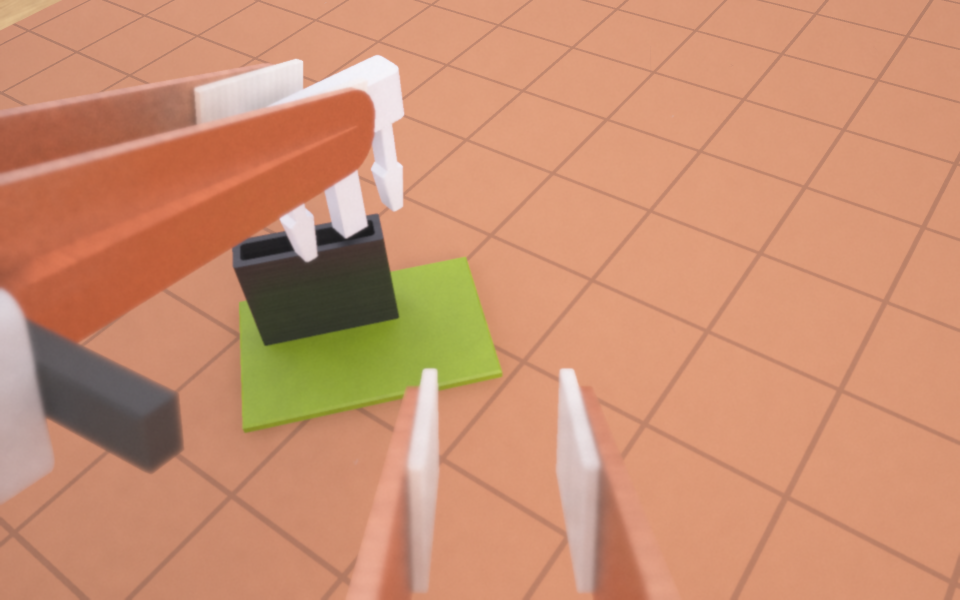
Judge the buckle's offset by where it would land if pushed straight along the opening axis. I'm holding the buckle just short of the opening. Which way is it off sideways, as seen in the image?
Right.
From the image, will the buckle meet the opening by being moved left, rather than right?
Yes
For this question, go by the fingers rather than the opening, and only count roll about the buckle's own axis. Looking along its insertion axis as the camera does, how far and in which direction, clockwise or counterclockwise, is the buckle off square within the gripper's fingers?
It's 20° clockwise off square in the fingers.
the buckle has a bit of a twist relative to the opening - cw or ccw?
ccw
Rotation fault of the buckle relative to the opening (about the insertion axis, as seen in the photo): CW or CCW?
CCW
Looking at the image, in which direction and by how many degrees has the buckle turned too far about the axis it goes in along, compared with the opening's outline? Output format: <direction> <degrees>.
counterclockwise 29
